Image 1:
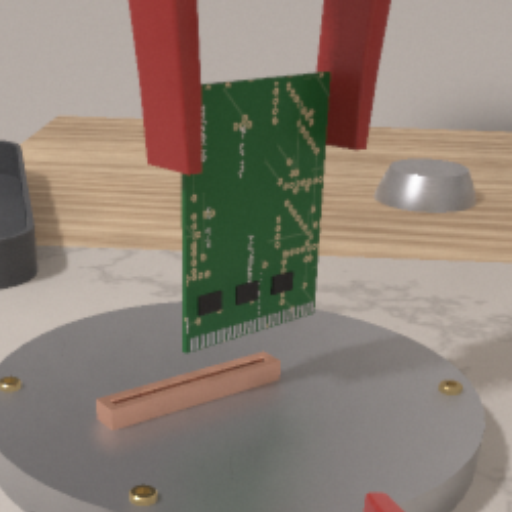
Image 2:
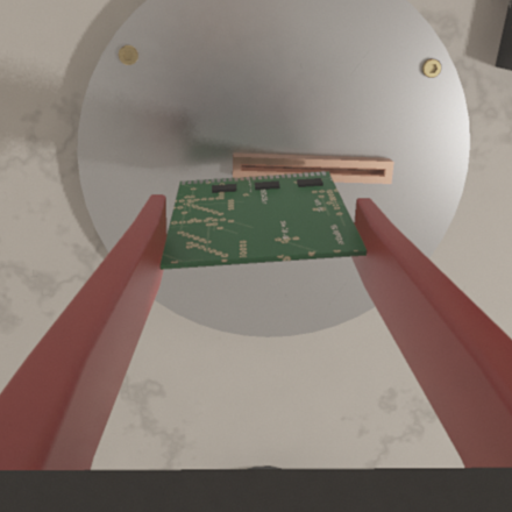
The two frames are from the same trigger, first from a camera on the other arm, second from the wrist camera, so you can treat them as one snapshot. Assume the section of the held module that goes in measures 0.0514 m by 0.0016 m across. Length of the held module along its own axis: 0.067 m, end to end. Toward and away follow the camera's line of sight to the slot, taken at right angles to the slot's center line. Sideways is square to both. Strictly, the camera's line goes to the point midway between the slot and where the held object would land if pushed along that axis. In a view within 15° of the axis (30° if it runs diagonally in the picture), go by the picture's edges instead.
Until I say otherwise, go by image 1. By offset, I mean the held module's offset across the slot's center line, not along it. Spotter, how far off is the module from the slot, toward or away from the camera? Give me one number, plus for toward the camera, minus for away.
-14.1 mm
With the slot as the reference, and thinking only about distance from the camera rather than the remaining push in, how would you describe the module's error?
Further from the camera than the target
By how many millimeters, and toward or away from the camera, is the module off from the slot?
14.1 mm away from the camera.
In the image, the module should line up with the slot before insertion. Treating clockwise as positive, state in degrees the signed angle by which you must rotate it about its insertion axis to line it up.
+6°
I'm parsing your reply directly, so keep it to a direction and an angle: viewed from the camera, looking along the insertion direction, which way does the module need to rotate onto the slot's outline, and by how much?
clockwise 6°
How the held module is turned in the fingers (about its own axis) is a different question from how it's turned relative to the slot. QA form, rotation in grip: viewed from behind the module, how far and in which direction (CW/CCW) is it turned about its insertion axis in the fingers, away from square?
5° CCW
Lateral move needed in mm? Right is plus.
-16.5 mm
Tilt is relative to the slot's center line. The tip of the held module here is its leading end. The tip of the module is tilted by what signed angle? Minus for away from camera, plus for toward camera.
+3°
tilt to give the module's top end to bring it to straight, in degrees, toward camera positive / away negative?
+3°
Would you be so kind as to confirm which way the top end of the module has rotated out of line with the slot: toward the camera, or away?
Away
